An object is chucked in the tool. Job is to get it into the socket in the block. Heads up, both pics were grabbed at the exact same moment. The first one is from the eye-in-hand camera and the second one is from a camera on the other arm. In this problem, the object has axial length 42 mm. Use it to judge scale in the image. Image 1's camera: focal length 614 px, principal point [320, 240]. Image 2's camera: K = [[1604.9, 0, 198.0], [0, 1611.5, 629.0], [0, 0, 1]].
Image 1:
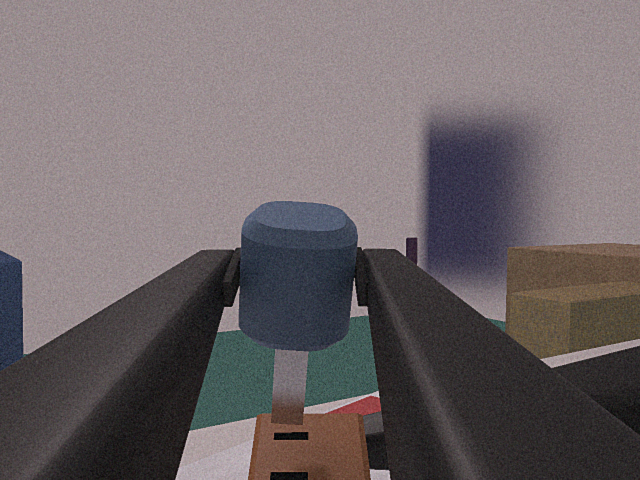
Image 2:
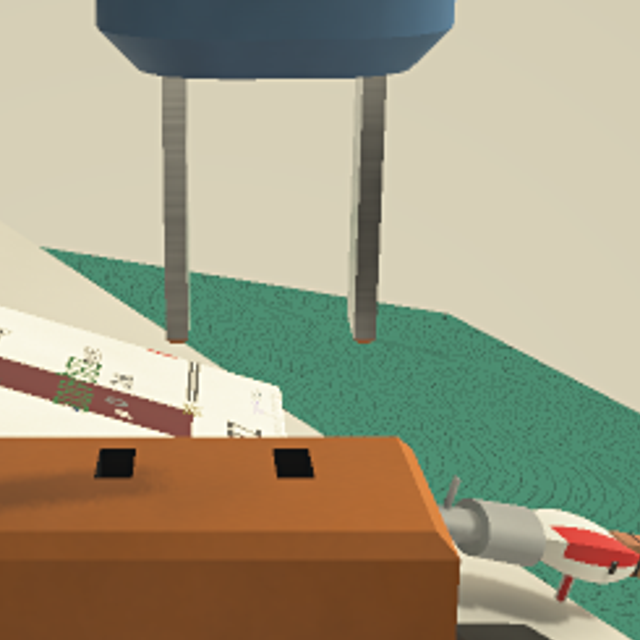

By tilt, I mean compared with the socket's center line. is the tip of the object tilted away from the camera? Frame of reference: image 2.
yes
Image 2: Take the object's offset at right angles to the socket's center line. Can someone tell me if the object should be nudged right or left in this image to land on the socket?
It should be nudged left.
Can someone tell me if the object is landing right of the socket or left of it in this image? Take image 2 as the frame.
It's landing right of it.
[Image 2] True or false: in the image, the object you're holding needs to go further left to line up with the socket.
True
